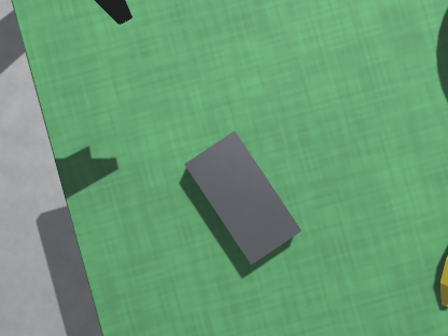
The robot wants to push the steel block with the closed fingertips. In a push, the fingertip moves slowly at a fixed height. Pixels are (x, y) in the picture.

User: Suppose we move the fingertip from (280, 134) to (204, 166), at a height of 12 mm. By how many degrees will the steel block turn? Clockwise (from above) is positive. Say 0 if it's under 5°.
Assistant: -36

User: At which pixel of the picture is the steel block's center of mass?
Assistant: (242, 195)

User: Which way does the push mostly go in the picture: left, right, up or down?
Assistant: left
